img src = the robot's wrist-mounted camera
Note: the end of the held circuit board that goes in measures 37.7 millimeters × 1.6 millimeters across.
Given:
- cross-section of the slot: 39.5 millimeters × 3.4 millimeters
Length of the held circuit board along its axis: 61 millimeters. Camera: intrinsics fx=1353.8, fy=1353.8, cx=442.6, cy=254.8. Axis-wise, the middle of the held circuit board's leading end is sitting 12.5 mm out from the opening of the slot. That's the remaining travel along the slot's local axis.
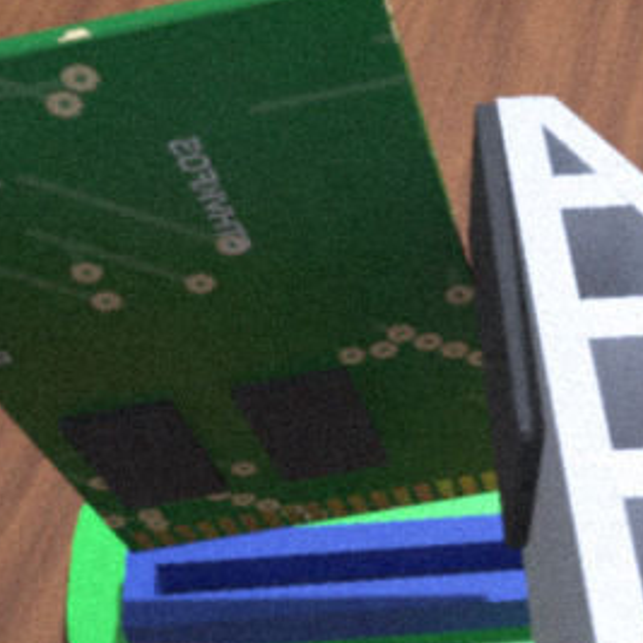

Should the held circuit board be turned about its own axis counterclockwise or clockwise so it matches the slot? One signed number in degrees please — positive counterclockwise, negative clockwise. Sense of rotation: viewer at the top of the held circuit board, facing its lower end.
0.0
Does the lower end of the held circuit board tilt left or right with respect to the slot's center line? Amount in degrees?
12.3° right
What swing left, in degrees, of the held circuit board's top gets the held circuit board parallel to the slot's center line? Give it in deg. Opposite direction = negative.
-12.3
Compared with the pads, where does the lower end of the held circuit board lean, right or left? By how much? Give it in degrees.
12.4° right
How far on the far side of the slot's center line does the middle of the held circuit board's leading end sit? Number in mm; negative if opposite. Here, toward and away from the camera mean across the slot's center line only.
-0.4
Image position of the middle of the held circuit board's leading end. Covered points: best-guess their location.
(330, 513)
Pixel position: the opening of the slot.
(356, 565)
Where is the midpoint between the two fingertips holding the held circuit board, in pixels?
(175, 187)
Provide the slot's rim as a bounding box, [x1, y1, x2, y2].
[153, 536, 557, 596]
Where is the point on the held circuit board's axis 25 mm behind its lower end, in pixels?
(245, 369)
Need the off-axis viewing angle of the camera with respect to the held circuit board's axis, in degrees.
30.6
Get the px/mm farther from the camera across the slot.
9.4
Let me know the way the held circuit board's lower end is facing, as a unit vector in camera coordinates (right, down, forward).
[0.20, 0.59, 0.78]
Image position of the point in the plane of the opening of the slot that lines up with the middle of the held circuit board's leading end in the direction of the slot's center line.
(336, 571)
